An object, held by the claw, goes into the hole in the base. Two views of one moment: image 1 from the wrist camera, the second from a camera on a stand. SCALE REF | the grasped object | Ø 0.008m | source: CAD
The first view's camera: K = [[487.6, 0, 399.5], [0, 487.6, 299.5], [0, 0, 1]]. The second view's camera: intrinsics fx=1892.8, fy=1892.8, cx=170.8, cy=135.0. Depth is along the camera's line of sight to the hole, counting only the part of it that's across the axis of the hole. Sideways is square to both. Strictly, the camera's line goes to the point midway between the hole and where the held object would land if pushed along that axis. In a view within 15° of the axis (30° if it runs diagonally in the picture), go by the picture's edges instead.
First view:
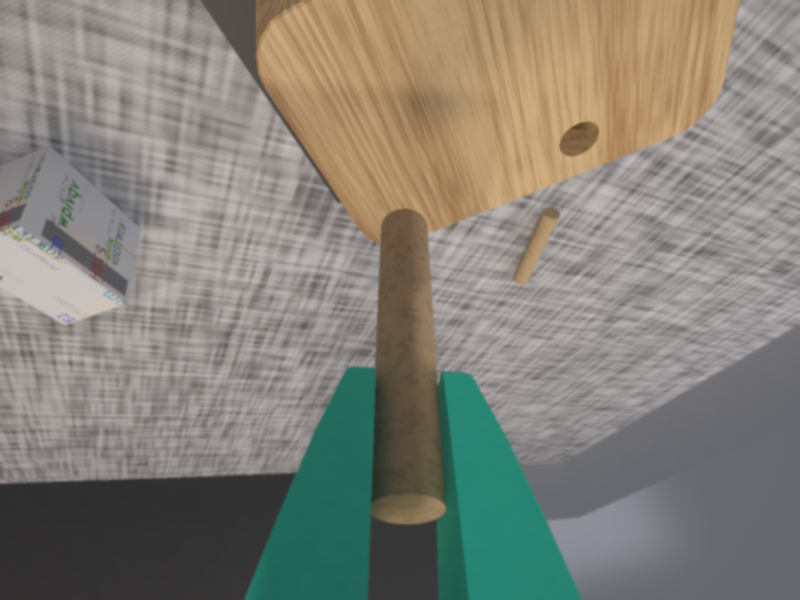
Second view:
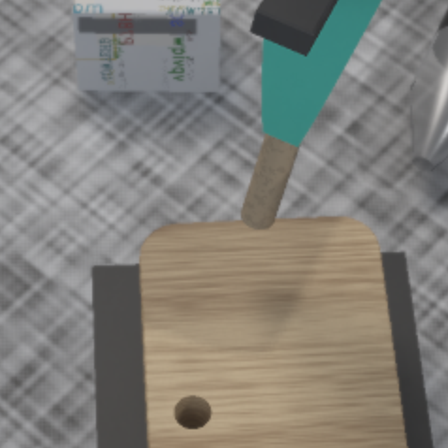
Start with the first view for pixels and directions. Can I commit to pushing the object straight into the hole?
Not yet. Tilt the object's tail end 5 deg right and 12 deg farther from the camera, pivoting on its tip. Move the object 35.6 mm right and 21.4 mm farther from the camera. Then guide it straight in.
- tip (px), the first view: (404, 227)
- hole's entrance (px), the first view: (579, 139)
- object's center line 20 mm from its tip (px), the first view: (405, 313)
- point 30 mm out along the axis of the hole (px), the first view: (646, 242)
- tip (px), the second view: (257, 216)
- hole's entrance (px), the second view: (192, 412)
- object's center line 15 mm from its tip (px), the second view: (271, 173)
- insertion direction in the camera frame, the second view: [0.01, 0.58, 0.81]
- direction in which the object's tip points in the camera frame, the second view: [-0.18, 0.67, 0.72]
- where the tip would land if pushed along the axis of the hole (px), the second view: (254, 265)
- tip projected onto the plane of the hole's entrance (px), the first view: (384, 151)
